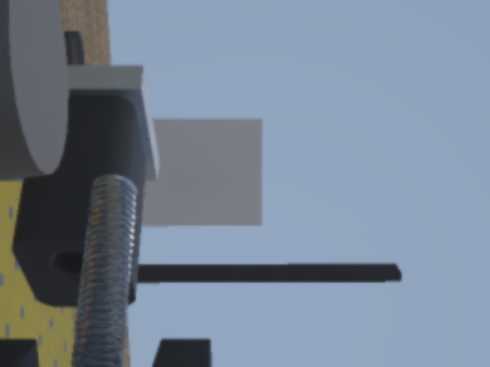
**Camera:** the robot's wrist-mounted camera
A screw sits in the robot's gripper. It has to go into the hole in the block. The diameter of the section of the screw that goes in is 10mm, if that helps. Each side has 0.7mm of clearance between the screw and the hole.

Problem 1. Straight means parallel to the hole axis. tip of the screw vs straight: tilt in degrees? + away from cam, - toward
+3.7°

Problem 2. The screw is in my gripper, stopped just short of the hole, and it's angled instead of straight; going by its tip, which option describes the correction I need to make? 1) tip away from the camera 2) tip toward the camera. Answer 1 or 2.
2

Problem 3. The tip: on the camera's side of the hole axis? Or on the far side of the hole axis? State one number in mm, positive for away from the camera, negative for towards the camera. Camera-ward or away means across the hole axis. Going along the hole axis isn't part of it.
-39.2

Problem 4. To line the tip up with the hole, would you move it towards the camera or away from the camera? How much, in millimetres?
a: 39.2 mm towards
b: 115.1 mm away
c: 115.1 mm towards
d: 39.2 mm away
d
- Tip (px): (114, 188)
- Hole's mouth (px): (75, 267)
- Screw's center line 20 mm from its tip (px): (107, 262)
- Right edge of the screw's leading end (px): (136, 191)
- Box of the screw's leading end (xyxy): [92, 174, 136, 202]
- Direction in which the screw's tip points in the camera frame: [-0.02, -0.85, 0.53]
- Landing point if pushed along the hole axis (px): (115, 179)
